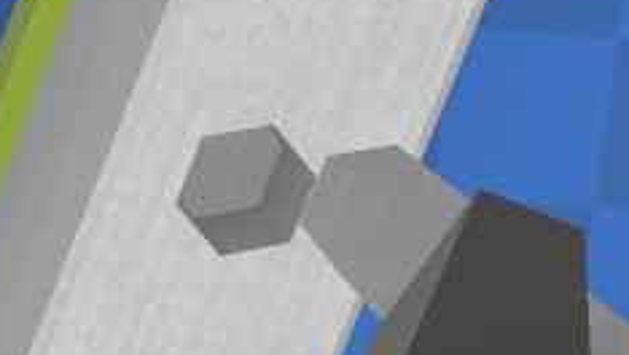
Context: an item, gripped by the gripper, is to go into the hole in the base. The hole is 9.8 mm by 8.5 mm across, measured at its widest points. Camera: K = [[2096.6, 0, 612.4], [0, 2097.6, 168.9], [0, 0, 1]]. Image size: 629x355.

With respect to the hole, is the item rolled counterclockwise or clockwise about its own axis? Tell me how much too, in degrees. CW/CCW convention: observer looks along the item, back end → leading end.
1° clockwise
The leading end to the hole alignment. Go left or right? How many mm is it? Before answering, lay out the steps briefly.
Leading end at [366, 208], hole at [246, 190]
Gap along the axis ≈ 12.9 mm
Pushed straight in, it lands at [320, 164]
Its miss has a component of 74.1 px right
Scale that way ≈ 14.36 px/mm
Offset = 74.1 / 14.36 = 5.2 mm
Final answer: 5.2 mm left
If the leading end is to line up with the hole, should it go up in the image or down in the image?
down
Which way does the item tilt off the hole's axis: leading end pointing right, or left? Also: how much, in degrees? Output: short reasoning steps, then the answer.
Leading end at [366, 208]
10 mm back along its center line: [409, 247]
If it were straight, that would be at [409, 247]
The difference has a component of 0.5 px right
At about 16.32 px/mm, that's 0.5 / 16.32 = 0.0 mm
Its back end leans asin(0.0 / 10) = 0° that way
Final answer: 0°
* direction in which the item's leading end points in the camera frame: [-0.36, -0.22, 0.91]
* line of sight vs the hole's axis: 18°
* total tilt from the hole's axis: 0°
